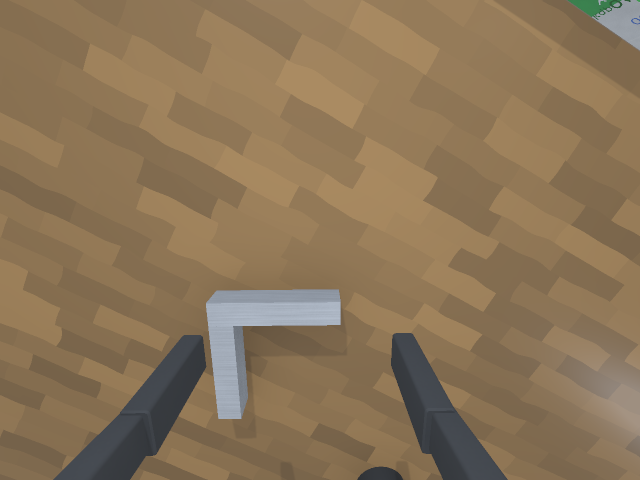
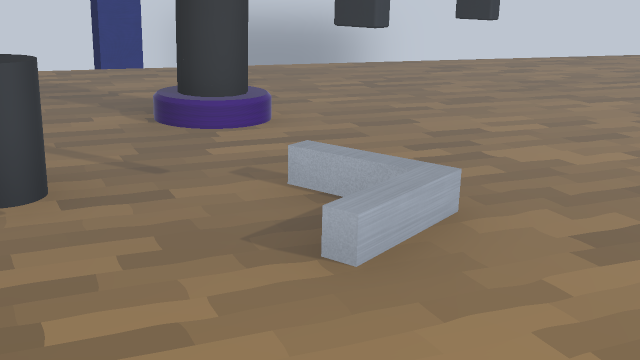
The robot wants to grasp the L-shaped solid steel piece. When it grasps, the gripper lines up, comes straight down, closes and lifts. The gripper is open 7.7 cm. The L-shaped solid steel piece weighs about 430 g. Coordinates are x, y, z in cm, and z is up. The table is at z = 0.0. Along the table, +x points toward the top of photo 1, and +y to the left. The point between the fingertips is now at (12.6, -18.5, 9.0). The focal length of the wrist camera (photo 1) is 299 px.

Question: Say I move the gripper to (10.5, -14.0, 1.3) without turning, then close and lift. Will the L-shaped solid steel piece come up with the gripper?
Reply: No.

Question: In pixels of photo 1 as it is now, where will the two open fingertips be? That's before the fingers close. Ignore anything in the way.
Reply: (185, 311) and (298, 310)

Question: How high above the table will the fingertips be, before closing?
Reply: 1.3 cm

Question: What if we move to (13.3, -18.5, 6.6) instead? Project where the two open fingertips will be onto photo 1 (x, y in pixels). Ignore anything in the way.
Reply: (222, 309) and (380, 308)

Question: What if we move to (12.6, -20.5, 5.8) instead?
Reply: (266, 314) and (415, 313)

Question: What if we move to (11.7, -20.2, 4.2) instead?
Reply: (267, 316) and (400, 314)

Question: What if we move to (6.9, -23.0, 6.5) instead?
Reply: (315, 416) and (457, 415)

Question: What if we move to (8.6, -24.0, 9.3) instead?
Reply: (338, 436) and (515, 434)

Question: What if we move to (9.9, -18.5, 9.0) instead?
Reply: (210, 407) and (387, 405)

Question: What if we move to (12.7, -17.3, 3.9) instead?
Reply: (218, 296) and (351, 295)

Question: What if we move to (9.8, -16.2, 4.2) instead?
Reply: (202, 345) and (332, 343)
